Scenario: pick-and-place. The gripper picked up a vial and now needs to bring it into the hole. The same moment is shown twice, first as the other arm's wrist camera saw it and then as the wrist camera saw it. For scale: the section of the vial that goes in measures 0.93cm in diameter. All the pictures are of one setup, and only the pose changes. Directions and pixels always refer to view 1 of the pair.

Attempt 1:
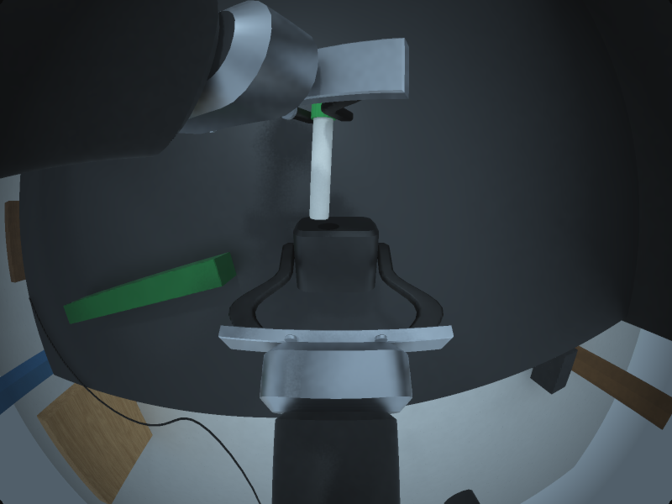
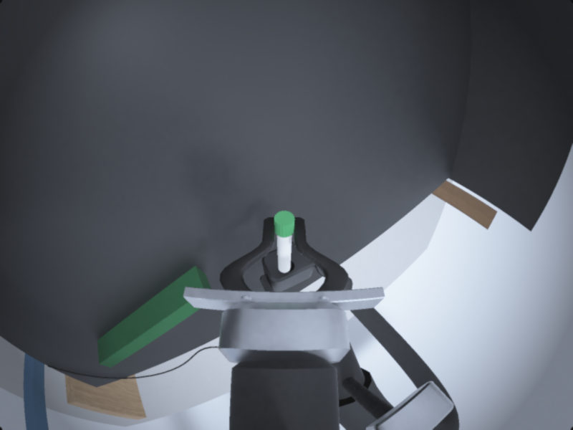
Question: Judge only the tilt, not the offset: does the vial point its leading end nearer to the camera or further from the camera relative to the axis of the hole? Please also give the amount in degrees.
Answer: 7 degrees nearer
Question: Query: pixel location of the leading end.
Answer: [319, 218]

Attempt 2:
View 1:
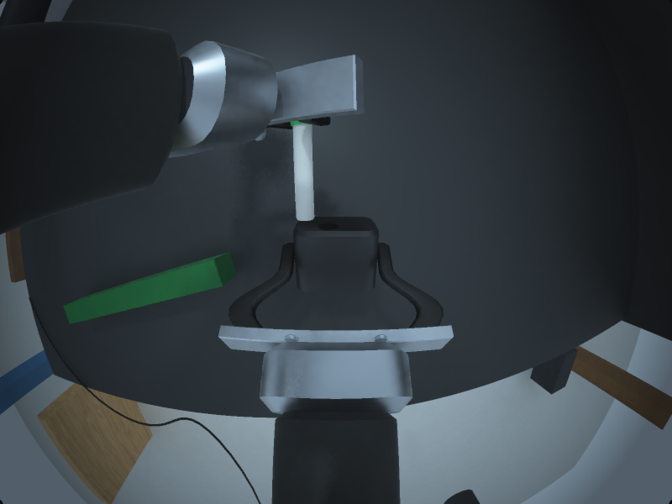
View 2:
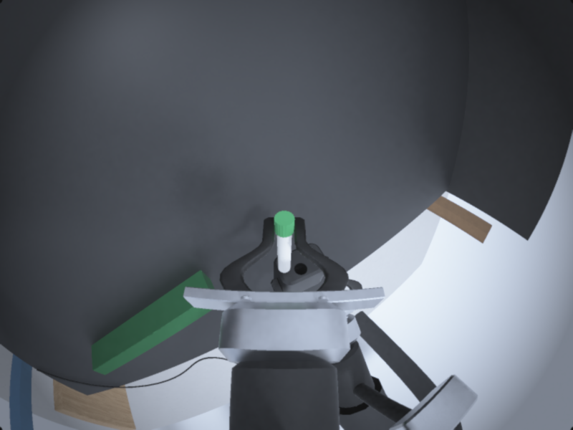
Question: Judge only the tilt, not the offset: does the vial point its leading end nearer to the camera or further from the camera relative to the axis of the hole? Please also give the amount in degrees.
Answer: 4 degrees nearer
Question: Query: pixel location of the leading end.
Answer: [305, 219]

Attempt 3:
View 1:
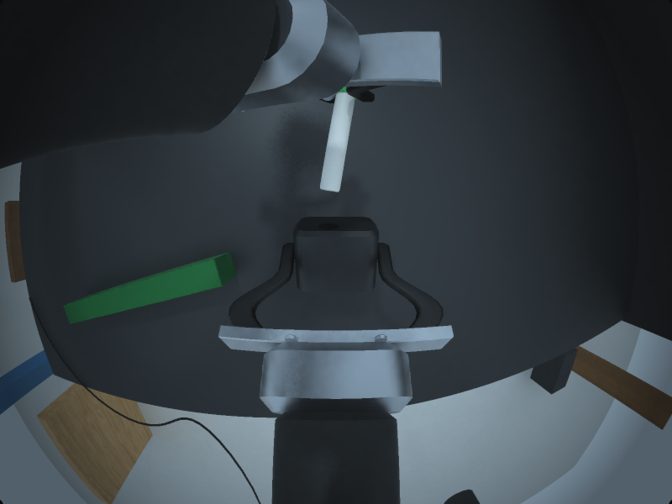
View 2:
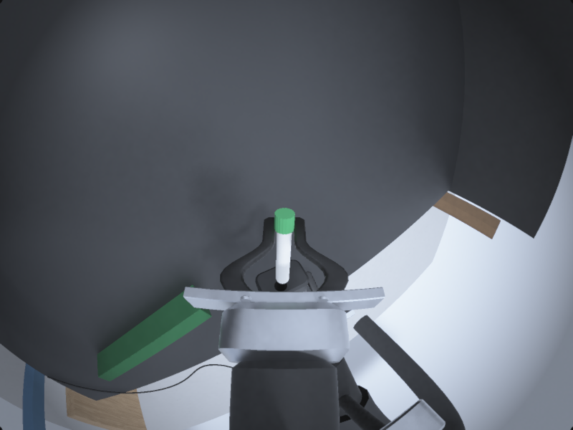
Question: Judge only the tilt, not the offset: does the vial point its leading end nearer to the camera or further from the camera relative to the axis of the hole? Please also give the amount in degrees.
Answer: 13 degrees nearer
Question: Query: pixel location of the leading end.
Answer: [329, 190]

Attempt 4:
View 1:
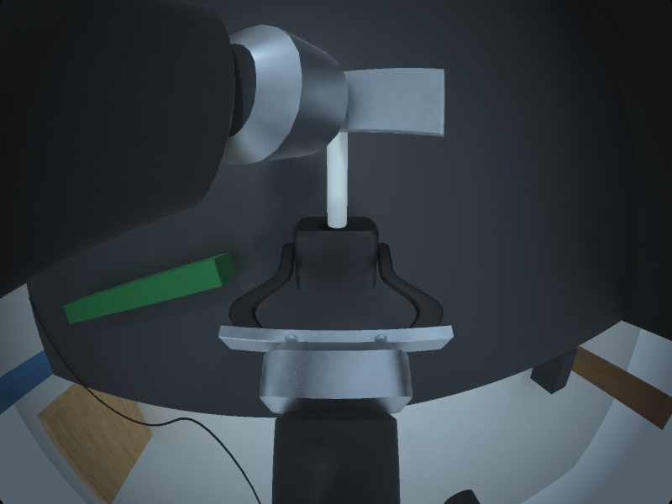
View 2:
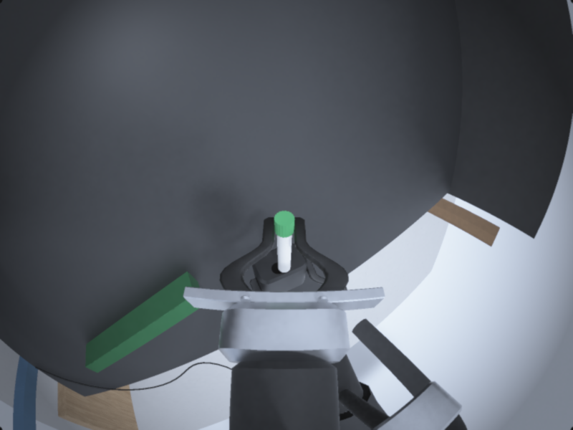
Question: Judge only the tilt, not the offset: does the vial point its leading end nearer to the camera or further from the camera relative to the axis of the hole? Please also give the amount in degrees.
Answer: 0 degrees
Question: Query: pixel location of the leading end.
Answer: [337, 225]

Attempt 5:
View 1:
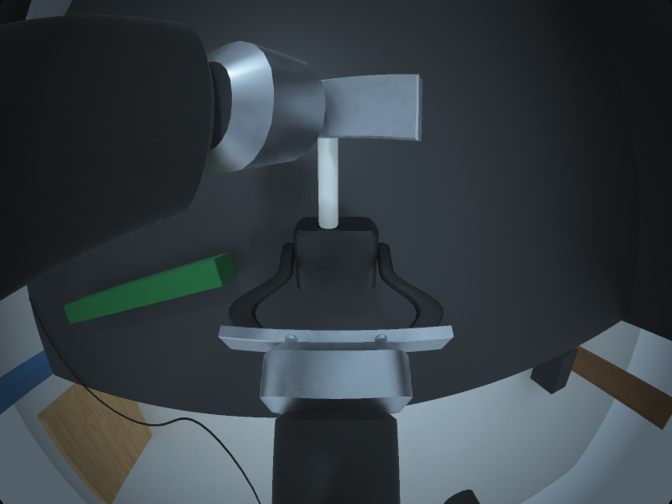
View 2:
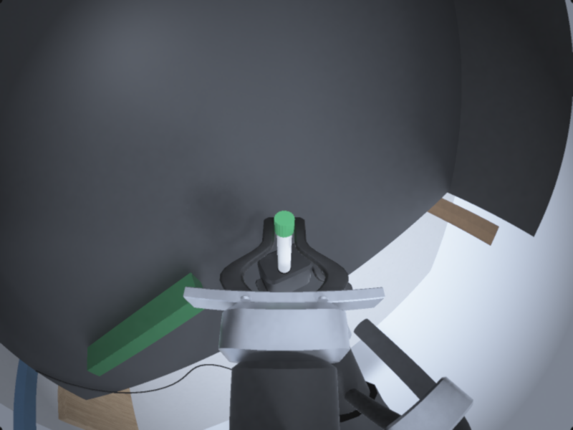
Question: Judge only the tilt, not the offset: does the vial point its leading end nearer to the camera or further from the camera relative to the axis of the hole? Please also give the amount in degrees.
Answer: 0 degrees
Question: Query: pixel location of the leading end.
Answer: [328, 226]
